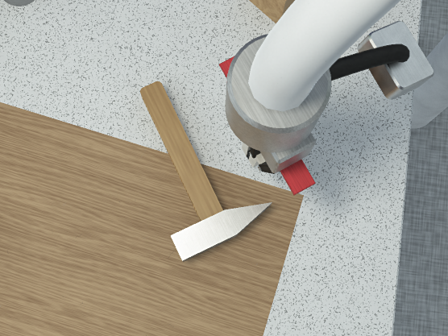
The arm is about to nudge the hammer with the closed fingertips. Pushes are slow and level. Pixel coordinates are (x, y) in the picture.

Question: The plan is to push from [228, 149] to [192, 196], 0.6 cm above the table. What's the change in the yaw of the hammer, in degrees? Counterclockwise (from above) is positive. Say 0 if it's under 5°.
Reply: 34
